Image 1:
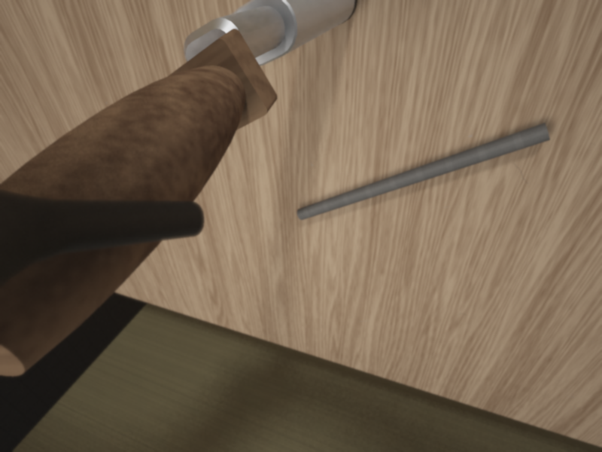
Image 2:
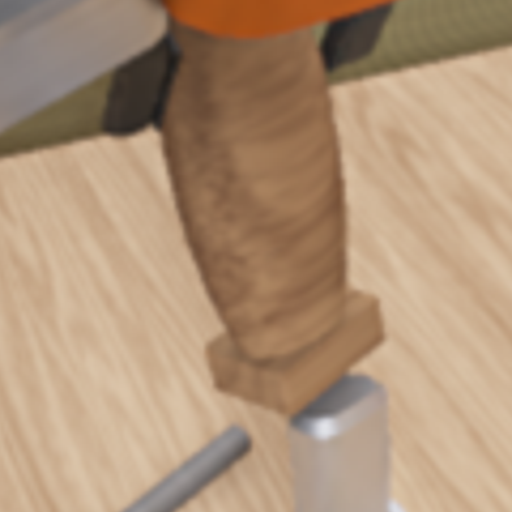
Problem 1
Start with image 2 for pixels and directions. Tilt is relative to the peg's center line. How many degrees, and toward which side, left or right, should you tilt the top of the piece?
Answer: 7.6 degrees, right
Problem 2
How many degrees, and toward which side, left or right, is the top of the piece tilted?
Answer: 7.6 degrees, left
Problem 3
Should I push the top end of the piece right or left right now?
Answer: Right
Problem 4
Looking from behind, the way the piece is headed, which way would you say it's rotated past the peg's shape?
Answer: Counterclockwise.
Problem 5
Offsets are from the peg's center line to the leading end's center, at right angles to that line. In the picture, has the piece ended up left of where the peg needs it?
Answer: Yes
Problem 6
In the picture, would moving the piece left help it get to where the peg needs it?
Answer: No
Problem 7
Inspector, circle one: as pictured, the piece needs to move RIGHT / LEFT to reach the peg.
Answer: Right
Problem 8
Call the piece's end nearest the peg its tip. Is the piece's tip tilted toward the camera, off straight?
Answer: Yes.
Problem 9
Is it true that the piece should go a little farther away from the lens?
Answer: No
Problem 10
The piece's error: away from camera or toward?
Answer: Away from the camera.
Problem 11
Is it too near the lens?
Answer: No
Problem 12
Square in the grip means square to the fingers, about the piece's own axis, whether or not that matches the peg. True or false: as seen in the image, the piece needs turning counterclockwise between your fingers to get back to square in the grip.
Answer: False
